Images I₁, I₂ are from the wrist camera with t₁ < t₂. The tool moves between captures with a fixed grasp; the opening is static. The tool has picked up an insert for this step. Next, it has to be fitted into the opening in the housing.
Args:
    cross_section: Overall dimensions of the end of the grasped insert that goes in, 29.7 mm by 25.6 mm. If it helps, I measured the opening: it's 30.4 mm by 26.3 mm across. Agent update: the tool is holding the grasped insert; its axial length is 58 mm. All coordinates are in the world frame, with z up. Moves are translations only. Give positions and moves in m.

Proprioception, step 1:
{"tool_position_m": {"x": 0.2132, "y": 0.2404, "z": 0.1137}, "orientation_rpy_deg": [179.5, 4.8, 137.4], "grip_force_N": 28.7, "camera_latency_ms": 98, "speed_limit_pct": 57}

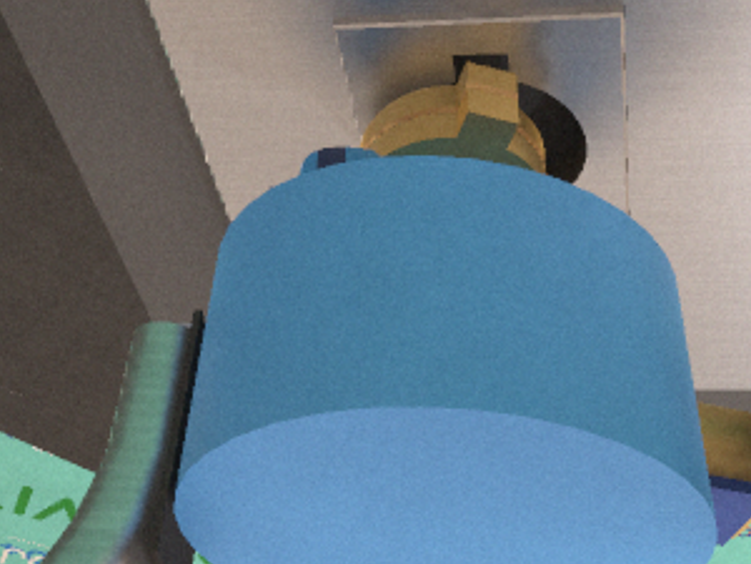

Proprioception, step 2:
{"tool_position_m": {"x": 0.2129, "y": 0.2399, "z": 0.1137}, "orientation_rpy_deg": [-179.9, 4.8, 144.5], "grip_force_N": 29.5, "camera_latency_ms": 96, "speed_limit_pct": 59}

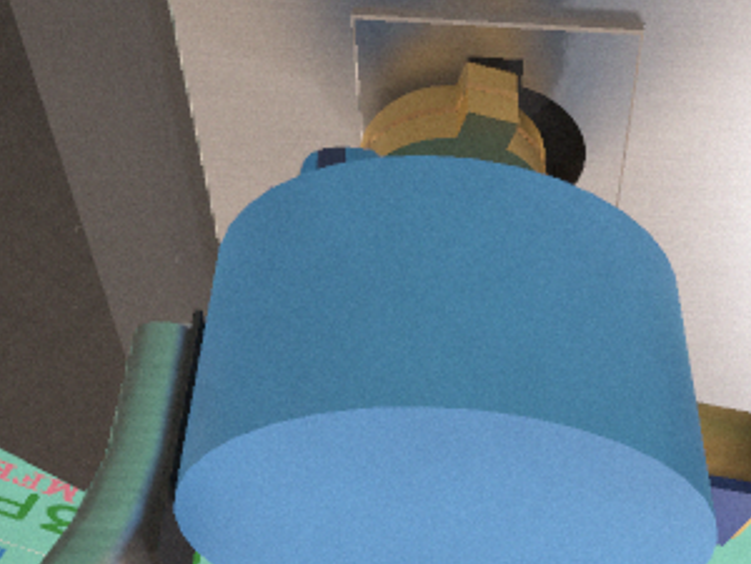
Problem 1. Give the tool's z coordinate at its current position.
0.1137

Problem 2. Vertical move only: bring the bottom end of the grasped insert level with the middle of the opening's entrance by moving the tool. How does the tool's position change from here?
{"x": 0.0000, "y": 0.0000, "z": -0.0012}

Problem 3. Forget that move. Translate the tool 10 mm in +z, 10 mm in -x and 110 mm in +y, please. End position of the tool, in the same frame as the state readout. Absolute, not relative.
{"x": 0.2029, "y": 0.3499, "z": 0.1237}
